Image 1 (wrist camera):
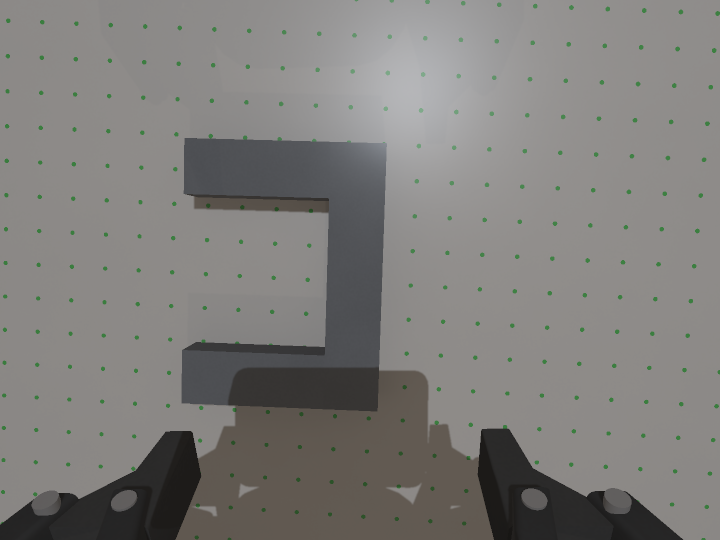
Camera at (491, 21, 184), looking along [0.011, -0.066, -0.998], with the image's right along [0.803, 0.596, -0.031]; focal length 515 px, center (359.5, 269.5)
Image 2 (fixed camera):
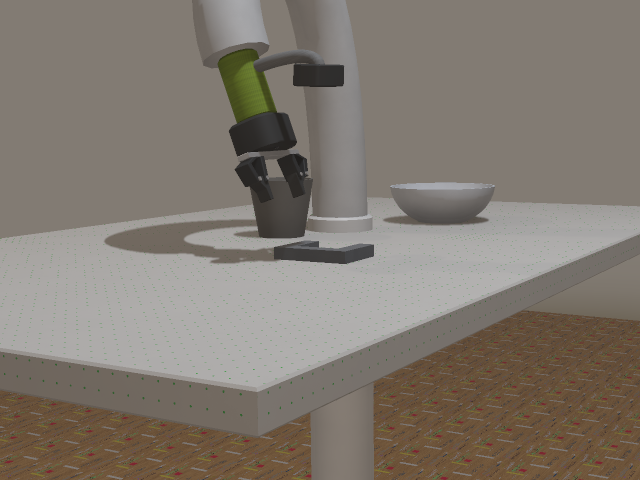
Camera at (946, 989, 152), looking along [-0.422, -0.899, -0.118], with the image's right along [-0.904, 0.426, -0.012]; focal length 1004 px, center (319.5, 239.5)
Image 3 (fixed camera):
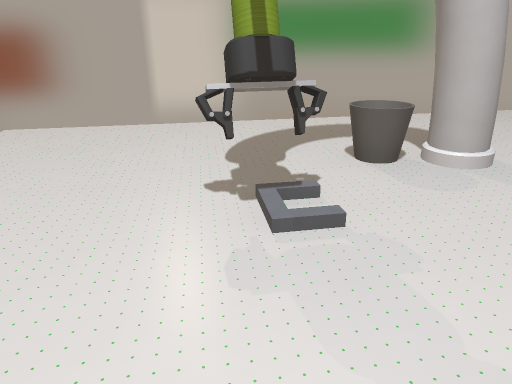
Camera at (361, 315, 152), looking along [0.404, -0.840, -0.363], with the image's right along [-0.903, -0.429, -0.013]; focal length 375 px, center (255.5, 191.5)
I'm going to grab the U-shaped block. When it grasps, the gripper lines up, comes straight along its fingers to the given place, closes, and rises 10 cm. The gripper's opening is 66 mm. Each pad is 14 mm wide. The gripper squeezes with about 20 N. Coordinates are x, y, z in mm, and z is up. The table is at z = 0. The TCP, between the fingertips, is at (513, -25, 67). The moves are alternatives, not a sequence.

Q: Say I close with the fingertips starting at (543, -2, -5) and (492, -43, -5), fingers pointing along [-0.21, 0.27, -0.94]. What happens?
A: A finger hits the U-shaped block on the way in.

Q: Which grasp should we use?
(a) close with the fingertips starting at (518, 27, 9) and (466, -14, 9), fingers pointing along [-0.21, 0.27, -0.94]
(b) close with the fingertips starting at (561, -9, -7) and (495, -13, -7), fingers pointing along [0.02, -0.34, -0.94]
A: (a)

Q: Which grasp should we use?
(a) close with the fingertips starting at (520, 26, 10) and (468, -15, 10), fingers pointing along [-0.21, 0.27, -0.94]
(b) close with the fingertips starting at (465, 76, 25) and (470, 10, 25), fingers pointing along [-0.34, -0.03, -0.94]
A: (a)

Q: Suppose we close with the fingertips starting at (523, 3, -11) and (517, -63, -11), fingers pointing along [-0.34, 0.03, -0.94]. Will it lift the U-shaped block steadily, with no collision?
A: No.

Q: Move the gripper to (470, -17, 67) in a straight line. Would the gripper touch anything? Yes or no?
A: No

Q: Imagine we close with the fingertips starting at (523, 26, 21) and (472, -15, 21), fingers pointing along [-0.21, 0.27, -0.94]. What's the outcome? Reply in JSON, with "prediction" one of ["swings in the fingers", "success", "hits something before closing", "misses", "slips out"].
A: {"prediction": "misses"}
